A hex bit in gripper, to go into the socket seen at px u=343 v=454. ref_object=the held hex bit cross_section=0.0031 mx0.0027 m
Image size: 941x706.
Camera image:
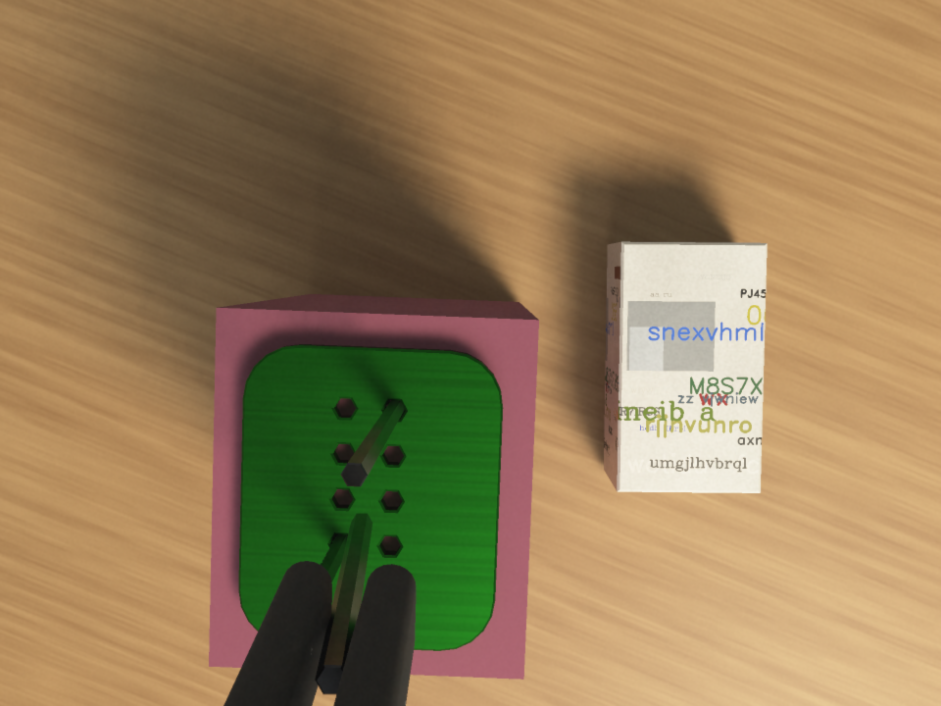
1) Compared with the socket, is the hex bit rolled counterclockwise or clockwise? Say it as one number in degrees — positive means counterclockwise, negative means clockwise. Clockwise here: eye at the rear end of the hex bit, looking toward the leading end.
0
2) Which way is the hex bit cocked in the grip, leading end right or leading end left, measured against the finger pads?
Left
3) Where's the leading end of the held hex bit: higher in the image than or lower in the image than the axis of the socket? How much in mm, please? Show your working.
Leading end at [361, 522], socket at [343, 454]
Gap along the axis ≈ 25.7 mm
Pushed straight in, it lands at [378, 487]
Its miss has a component of 33.3 px down in the image
Scale that way ≈ 6.02 px/mm
Offset = 33.3 / 6.02 = 5.5 mm
Answer: Lower, 5.5 mm
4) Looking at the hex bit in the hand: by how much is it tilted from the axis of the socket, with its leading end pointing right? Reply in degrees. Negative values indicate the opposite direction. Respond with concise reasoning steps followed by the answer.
Leading end at [361, 522]
50 mm back along its center line: [340, 636]
If it were straight, that would be at [307, 637]
The difference has a component of 33.3 px right
At about 10.23 px/mm, that's 33.3 / 10.23 = 3.3 mm
Its rear end leans asin(3.3 / 50) = 4° that way, so its leading end points left
Answer: -4
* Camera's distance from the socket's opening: 18.7 cm
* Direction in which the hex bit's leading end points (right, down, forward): [-0.05, -0.07, 1.00]
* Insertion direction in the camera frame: [0.01, -0.07, 1.00]
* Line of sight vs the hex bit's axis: 13 deg
